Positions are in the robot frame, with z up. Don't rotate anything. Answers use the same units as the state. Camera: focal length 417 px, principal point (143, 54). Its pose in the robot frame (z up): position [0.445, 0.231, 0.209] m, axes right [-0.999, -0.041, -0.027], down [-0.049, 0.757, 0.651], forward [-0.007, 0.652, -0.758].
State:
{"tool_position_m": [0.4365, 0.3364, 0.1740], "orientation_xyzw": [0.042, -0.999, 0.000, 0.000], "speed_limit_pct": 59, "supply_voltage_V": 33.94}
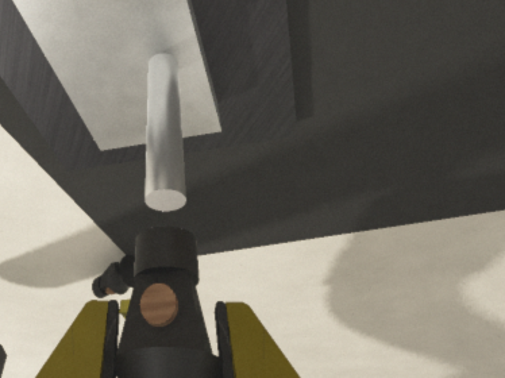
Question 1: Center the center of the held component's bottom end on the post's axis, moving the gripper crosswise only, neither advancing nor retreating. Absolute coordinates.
[0.4365, 0.3364, 0.1740]
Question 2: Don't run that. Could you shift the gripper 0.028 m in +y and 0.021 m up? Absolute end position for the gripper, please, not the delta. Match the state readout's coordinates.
[0.4365, 0.3644, 0.1950]
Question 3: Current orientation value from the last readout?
[0.042, -0.999, 0.000, 0.000]
